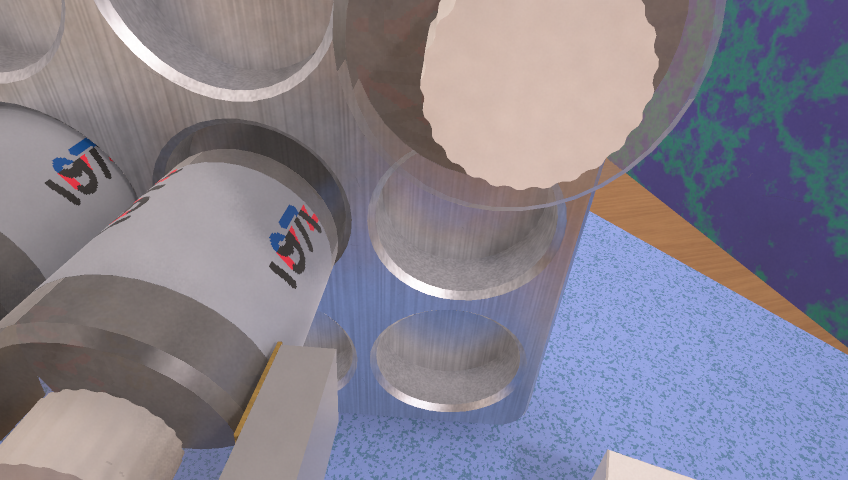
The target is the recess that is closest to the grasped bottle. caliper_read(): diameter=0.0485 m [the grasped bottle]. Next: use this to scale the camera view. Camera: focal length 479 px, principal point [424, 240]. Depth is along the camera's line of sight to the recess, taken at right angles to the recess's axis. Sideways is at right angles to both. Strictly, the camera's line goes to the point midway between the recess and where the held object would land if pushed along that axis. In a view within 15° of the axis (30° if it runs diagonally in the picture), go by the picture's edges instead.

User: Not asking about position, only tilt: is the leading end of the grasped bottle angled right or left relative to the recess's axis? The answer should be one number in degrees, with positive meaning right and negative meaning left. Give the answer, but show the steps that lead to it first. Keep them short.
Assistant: Leading end at [252, 227]
50 mm back along its center line: [155, 371]
If it were straight, that would be at [164, 376]
The difference has a component of 10.9 px left
At about 5.58 px/mm, that's 10.9 / 5.58 = 2.0 mm
Its rear end leans asin(2.0 / 50) = 2° that way, so its leading end points right
=> 2
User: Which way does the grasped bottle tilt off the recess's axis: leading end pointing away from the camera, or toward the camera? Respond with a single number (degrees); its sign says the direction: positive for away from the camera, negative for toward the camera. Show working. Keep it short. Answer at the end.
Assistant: Leading end at [252, 227]
50 mm back along its center line: [155, 371]
If it were straight, that would be at [164, 376]
The difference has a component of 1.1 px toward the camera
At about 3.04 px/mm, that's 1.1 / 3.04 = 0.4 mm
Its rear end leans asin(0.4 / 50) = 0° that way
=> 0
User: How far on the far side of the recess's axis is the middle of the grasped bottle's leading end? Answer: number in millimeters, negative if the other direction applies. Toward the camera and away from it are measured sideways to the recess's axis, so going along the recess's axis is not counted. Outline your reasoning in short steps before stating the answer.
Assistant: Leading end at [252, 227], recess at [253, 212]
Gap along the axis ≈ 2.4 mm
Pushed straight in, it lands at [255, 222]
Its miss has a component of 8.2 px away from the camera
Scale that way ≈ 2.79 px/mm
Offset = 8.2 / 2.79 = 2.9 mm
=> 2.9
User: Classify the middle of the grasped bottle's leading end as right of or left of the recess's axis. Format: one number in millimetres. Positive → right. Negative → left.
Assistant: 1.8
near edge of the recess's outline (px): [293, 145]
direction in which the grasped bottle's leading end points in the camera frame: [0.08, -0.57, 0.82]
